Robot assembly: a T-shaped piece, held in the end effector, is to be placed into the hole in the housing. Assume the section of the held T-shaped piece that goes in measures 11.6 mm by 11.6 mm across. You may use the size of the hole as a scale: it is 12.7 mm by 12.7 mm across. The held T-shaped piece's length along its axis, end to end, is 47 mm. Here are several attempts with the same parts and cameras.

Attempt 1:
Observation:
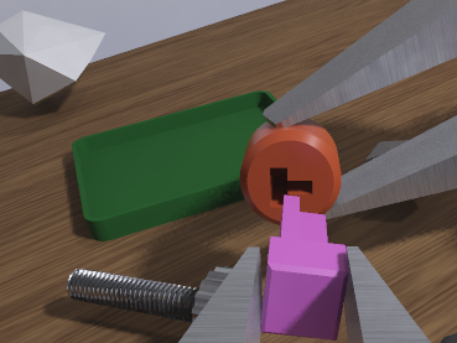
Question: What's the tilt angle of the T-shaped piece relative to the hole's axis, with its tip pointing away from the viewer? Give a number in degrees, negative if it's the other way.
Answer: 2
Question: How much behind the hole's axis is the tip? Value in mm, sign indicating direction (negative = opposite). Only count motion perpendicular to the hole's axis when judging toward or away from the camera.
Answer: 0
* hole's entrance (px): [291, 187]

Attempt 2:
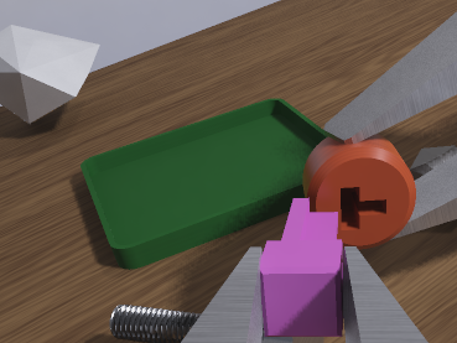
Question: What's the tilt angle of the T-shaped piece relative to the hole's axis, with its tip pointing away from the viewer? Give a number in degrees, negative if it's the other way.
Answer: 4
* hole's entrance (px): [363, 208]

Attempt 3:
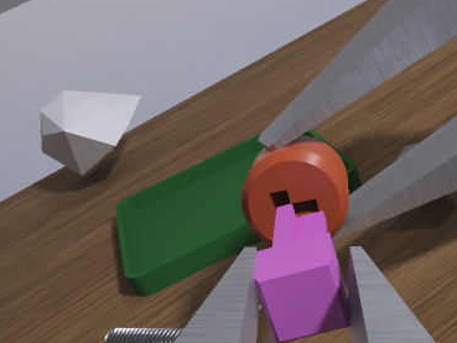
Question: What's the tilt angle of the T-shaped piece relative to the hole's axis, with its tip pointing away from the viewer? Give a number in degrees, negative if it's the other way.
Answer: 1
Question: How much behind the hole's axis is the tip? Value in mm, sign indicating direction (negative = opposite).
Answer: -1
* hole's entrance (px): [296, 210]

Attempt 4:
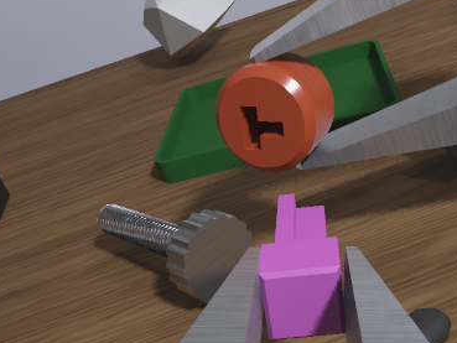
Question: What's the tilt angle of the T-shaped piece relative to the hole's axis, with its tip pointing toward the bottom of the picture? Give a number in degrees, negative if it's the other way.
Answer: 3
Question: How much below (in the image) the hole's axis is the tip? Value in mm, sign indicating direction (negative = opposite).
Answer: 17
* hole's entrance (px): [262, 129]

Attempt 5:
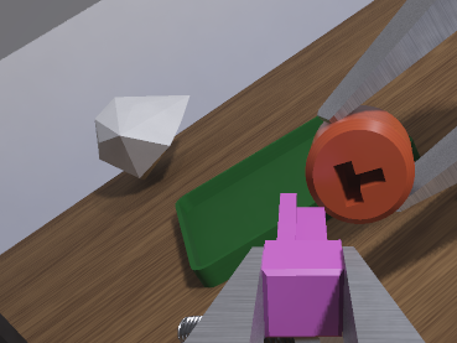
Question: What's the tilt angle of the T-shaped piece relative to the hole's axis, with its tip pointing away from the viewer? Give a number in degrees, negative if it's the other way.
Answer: -1
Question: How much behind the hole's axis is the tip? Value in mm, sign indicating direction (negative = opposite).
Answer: 8
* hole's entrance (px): [361, 180]

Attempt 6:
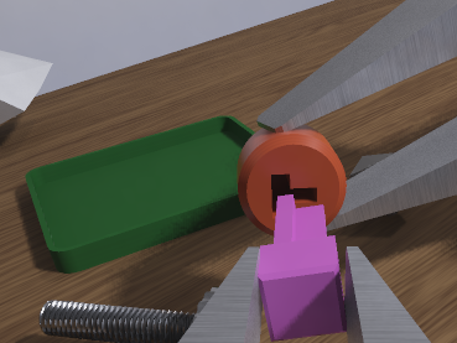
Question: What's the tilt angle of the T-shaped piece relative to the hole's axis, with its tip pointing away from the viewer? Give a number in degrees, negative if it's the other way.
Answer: -2
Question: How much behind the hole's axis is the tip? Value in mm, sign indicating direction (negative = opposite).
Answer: 2
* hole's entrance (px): [294, 195]

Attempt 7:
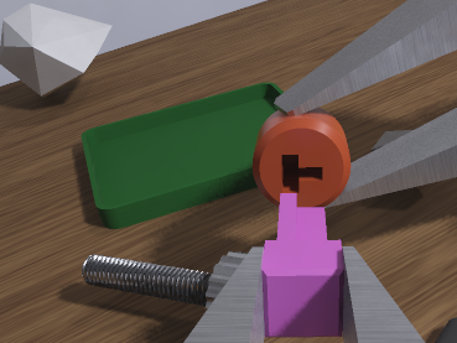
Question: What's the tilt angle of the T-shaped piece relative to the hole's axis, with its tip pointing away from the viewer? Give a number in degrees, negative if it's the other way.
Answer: 0
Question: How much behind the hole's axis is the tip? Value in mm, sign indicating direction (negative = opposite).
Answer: 0
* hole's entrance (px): [302, 174]
